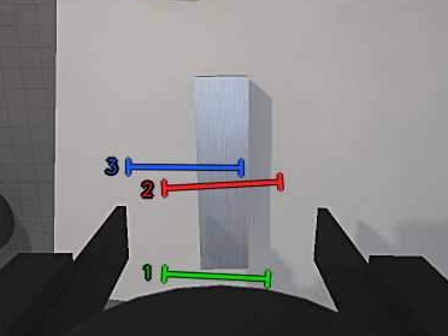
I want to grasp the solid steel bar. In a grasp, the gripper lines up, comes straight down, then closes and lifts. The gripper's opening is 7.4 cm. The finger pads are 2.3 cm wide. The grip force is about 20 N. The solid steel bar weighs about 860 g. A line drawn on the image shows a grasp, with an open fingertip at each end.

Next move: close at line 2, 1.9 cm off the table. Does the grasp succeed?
Yes
